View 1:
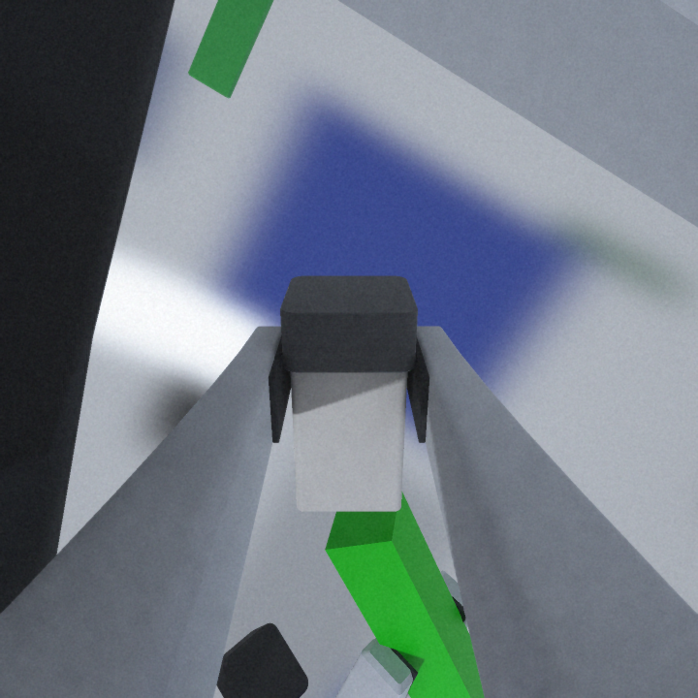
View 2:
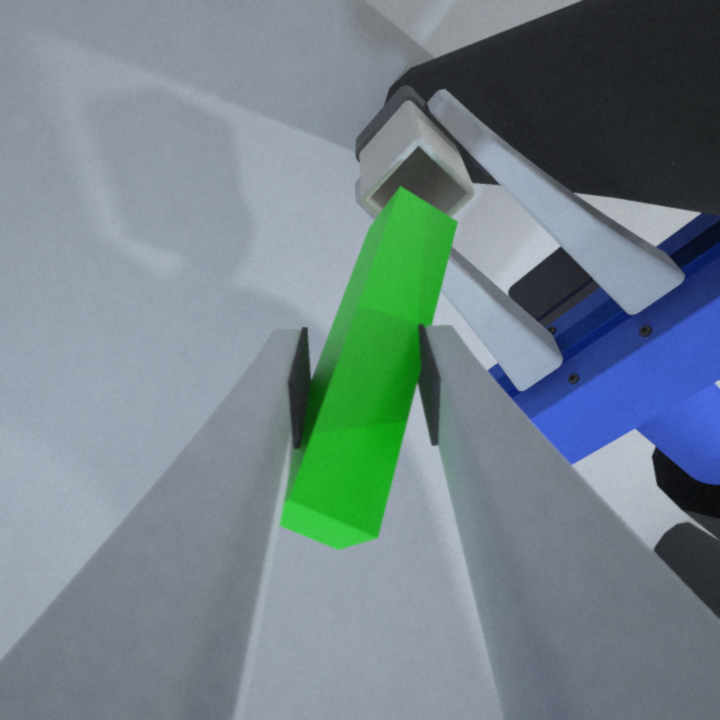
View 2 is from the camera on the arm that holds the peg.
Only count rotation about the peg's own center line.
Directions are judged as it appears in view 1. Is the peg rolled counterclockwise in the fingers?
Yes

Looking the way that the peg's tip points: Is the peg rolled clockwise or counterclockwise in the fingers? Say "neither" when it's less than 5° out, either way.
Clockwise

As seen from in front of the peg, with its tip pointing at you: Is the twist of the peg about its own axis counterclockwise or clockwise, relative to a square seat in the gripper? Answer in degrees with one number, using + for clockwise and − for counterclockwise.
-28

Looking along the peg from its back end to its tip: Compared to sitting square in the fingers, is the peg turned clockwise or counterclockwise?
Clockwise
